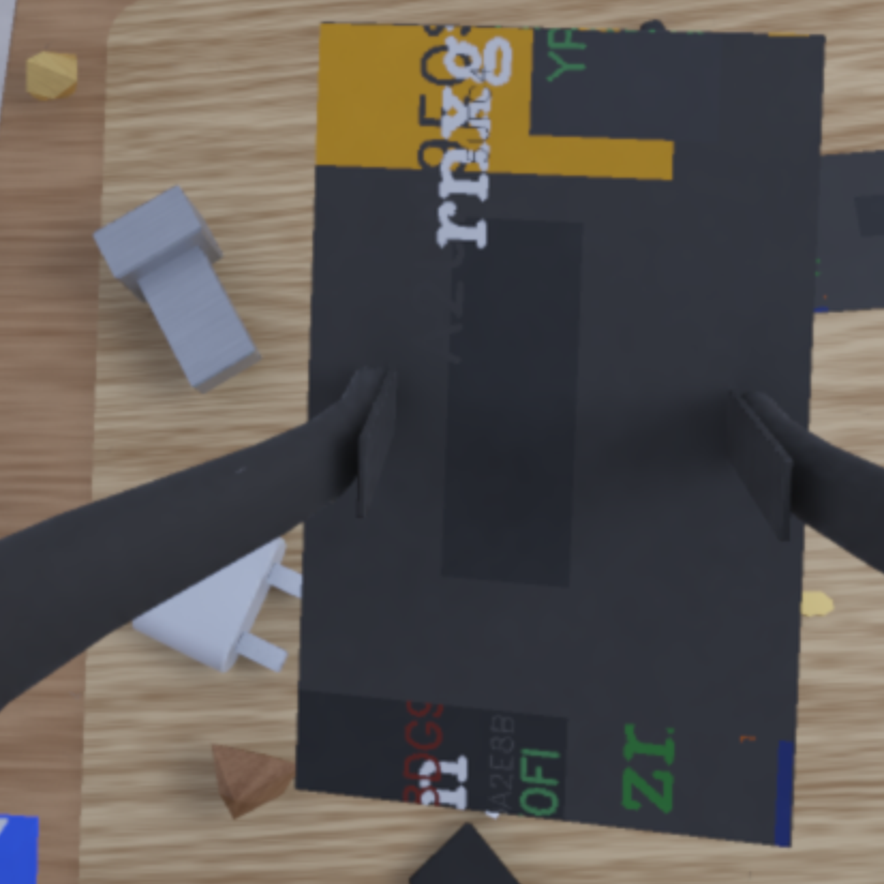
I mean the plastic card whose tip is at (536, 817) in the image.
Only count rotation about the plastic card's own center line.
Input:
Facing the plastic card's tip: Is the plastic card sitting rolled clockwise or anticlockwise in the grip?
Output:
anticlockwise
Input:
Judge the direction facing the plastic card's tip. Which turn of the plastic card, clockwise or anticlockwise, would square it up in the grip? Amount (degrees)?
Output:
clockwise, 6°
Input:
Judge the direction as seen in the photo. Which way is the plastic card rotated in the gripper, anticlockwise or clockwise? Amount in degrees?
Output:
clockwise, 6°
